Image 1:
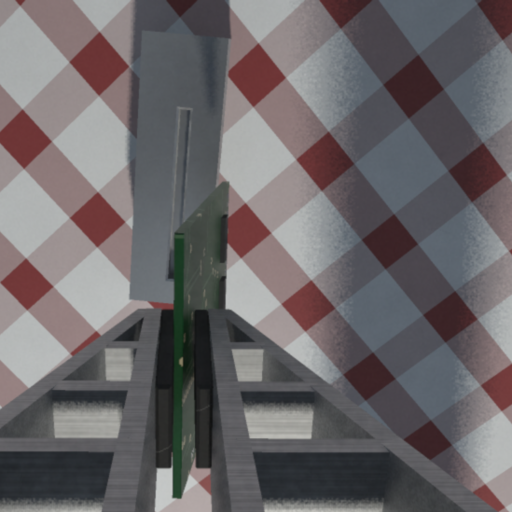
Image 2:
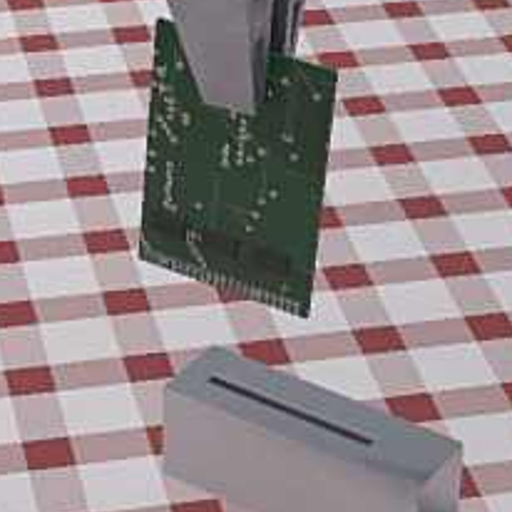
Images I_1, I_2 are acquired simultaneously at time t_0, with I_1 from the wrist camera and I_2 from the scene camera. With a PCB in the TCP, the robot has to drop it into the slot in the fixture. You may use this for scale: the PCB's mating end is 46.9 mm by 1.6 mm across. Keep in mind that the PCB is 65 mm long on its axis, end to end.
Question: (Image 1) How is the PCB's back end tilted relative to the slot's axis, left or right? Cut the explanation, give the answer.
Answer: left
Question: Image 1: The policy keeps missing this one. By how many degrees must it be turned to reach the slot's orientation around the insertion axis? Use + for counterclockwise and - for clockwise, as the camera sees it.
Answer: -3.7°
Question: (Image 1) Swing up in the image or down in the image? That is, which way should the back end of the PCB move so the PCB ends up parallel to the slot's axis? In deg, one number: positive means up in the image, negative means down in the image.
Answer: -1.9
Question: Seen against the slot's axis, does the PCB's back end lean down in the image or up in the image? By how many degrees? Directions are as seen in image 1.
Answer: up, 1.9 degrees
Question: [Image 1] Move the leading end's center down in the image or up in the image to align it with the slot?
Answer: up
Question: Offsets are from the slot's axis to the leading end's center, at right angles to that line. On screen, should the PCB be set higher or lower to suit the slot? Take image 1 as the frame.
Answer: higher
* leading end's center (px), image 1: x=223, y=279
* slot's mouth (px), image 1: x=178, y=198
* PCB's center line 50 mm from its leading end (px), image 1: x=191, y=346
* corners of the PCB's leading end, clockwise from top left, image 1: x=222, y=183, x=229, y=183, x=223, y=368, x=217, y=368
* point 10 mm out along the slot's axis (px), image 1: x=175, y=204
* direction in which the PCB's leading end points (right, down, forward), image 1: [0.13, -0.34, 0.93]
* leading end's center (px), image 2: x=222, y=287
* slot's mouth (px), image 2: x=289, y=408
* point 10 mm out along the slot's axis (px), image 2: x=290, y=376
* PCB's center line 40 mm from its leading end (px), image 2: x=236, y=140
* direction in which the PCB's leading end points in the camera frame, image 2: [-0.07, 0.88, 0.48]
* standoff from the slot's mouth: 40.8 mm
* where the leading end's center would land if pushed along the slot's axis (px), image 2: x=219, y=423
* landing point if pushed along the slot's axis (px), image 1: x=227, y=241
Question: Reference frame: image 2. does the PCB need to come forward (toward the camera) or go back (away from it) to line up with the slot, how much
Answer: back, 7.1 mm
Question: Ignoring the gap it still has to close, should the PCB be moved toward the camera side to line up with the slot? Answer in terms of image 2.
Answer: No
